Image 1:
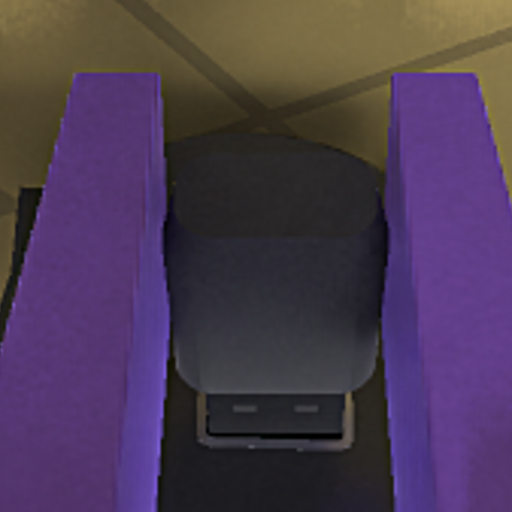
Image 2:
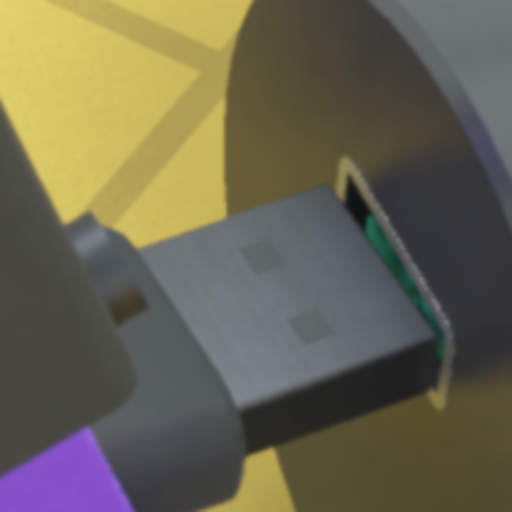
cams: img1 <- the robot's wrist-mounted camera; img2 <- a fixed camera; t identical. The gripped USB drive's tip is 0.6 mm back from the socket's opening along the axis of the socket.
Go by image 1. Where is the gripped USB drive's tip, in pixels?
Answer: (275,410)
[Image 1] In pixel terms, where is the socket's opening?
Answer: (275,413)
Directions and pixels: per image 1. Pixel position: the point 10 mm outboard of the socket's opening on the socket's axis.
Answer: (284,367)
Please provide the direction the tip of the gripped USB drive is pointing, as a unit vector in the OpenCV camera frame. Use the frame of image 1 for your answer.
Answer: [0.00, 0.58, 0.81]
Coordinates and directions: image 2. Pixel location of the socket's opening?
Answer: (392,281)
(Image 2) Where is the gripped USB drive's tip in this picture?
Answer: (381,285)
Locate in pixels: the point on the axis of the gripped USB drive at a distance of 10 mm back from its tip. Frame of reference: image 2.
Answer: (209,345)
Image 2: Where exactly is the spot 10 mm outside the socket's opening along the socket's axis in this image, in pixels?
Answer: (214,329)
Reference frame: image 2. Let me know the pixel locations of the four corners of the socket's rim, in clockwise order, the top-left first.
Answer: (348,168), (447,336), (437,396), (340,229)
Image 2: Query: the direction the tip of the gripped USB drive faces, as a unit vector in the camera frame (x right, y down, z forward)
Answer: [0.93, -0.31, 0.20]
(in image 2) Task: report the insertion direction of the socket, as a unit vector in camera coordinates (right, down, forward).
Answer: [0.96, -0.24, 0.16]
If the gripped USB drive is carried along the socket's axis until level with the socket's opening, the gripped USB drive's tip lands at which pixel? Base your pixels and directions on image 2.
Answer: (392,282)
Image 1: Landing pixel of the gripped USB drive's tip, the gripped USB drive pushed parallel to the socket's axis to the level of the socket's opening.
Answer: (275,413)
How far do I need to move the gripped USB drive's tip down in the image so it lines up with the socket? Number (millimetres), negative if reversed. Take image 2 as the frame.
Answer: 0.0
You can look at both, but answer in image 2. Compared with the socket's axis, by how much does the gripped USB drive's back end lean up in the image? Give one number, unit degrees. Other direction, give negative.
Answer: -4
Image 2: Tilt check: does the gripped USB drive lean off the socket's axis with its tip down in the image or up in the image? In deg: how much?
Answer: up, 4°
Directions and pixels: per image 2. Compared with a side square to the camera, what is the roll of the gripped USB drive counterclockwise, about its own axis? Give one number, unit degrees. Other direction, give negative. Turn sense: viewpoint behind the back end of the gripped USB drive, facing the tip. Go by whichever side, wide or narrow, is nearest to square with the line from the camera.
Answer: 36
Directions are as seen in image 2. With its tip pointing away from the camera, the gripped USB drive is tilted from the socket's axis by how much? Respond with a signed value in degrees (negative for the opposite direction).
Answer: 2
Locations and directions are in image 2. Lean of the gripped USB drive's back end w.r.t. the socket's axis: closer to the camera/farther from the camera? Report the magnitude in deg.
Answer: closer, 2°
